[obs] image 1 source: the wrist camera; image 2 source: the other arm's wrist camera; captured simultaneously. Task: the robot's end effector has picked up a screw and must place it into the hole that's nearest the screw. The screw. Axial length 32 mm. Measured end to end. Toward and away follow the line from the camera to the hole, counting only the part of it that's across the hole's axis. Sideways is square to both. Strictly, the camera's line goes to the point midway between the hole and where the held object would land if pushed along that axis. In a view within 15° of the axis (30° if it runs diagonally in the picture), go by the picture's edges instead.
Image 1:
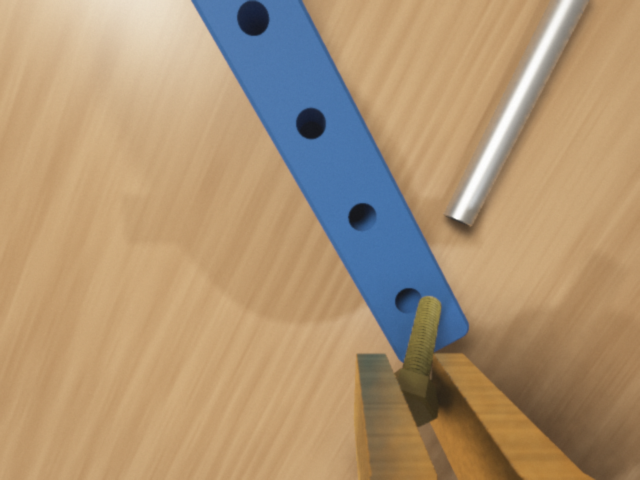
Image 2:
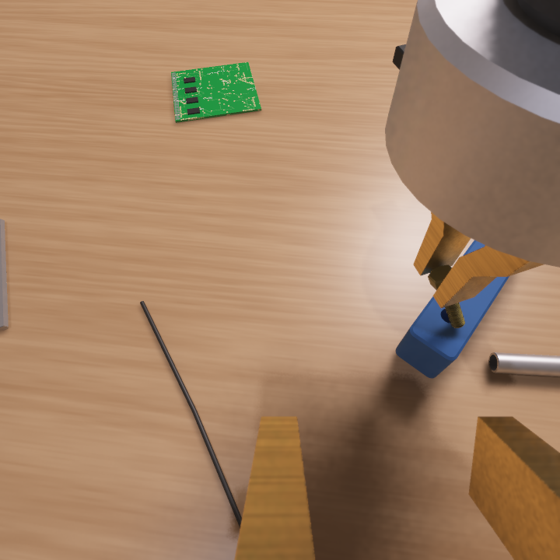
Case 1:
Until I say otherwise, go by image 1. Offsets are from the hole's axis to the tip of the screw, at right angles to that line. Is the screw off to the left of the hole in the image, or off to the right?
It's off to the right.
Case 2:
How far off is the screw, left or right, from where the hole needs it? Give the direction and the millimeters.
5 mm right
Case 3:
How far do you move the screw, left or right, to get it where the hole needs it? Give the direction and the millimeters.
5 mm left
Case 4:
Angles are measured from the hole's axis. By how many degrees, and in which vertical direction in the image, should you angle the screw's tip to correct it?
19° down
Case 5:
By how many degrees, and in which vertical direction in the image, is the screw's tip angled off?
19° up
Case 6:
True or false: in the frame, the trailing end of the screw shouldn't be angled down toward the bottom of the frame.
True
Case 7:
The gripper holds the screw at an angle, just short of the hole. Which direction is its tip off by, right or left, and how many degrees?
Right, 25 degrees
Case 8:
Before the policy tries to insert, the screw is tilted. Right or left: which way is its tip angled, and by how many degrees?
Right, 25 degrees
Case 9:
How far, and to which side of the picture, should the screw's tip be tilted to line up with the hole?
25° to the left
